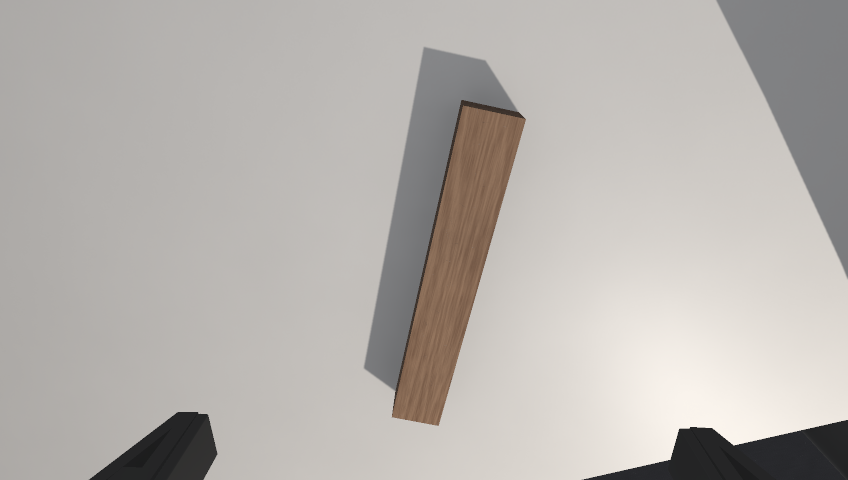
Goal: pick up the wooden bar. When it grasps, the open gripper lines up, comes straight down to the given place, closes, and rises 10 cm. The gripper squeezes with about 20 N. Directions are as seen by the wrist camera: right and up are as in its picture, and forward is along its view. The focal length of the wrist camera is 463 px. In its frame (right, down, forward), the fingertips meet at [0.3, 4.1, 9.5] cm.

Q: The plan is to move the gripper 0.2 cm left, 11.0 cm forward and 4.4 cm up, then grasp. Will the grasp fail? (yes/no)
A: no

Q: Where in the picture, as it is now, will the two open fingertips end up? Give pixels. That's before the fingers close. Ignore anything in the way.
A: [321, 231] and [533, 234]

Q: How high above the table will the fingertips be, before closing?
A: 1.6 cm
